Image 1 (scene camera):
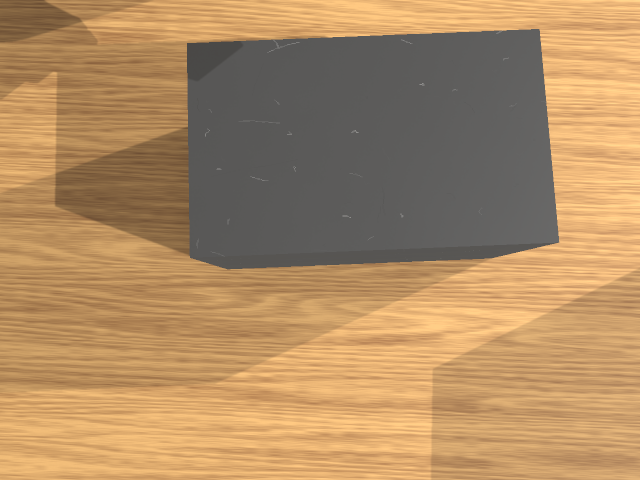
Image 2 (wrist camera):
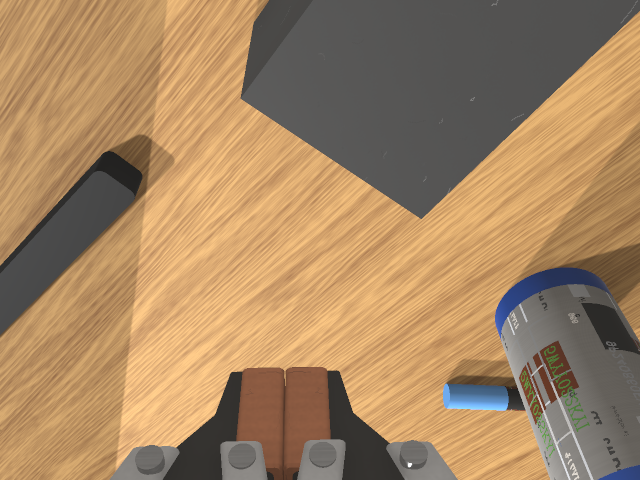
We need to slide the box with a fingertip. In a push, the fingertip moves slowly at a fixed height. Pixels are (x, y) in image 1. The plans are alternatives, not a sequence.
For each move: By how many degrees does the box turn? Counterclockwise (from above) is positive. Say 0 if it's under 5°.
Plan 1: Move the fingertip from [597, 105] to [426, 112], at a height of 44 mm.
27
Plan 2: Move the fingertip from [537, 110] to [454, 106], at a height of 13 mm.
17
